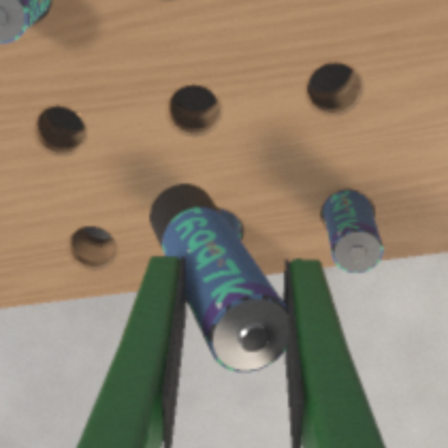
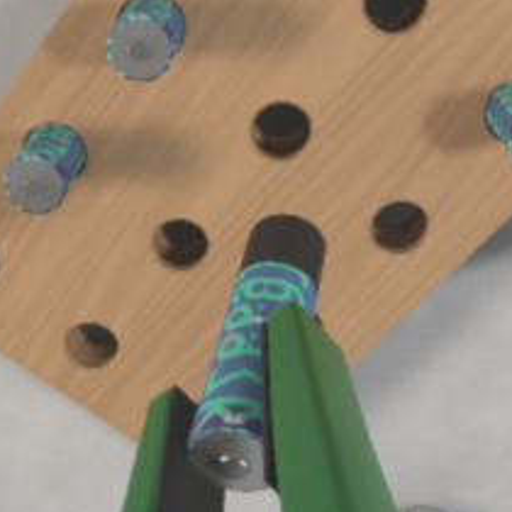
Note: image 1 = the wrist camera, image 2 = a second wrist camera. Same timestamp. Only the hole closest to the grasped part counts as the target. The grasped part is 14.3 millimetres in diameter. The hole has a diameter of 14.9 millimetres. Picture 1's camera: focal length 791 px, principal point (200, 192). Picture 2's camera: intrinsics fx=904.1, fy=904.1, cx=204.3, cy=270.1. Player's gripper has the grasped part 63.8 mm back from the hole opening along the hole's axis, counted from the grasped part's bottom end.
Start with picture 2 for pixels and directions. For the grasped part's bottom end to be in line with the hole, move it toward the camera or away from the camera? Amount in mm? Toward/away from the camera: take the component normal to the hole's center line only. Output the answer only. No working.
toward, 0.6 mm

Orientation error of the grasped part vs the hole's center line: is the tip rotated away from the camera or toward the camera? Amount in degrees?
toward, 13°

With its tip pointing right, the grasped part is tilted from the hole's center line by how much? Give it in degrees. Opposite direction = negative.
+11

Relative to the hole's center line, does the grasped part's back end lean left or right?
left

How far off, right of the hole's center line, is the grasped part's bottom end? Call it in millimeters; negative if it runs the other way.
-0.8
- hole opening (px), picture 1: (193, 110)
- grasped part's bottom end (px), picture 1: (181, 213)
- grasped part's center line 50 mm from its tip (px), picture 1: (252, 335)
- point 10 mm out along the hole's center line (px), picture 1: (191, 123)
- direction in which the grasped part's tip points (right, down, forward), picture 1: [-0.25, -0.36, 0.90]
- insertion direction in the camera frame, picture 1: [0.05, -0.44, 0.90]
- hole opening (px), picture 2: (281, 133)
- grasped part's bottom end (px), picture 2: (287, 244)
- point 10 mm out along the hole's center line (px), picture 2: (282, 146)
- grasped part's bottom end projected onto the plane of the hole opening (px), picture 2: (278, 135)
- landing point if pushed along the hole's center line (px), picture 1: (197, 110)

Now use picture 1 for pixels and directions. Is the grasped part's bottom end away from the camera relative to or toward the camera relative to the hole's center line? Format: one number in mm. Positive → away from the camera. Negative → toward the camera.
-0.2
